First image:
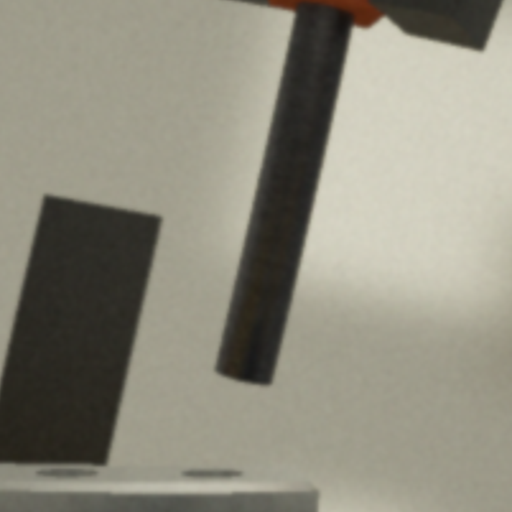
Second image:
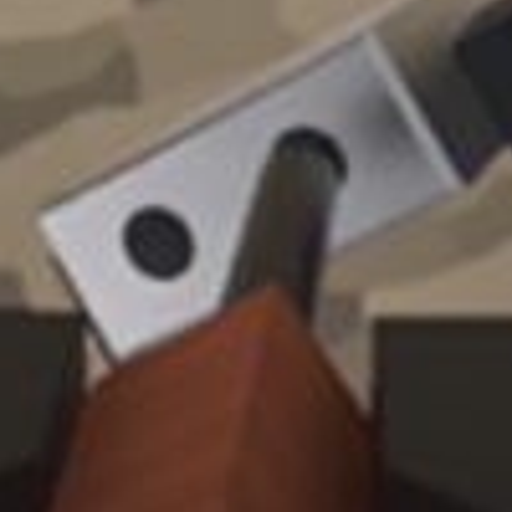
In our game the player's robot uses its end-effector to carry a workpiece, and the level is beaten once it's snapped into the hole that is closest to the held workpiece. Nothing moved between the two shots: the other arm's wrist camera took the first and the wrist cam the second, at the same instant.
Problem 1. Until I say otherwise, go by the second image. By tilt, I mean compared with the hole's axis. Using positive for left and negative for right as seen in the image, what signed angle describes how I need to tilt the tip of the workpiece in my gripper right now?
-16°
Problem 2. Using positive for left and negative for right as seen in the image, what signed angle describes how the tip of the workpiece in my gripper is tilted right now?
16°
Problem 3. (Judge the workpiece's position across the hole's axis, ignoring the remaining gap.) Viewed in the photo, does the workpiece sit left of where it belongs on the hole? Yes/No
No
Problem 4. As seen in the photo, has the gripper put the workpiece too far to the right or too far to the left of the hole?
It has put it too far to the right.
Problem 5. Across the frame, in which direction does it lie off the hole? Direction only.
right
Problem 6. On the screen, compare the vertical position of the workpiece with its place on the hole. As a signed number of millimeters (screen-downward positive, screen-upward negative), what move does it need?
+1.5 mm
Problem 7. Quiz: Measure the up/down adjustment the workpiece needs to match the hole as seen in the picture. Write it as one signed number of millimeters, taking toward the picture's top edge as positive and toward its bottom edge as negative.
-1.5 mm
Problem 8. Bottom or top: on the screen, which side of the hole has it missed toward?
top
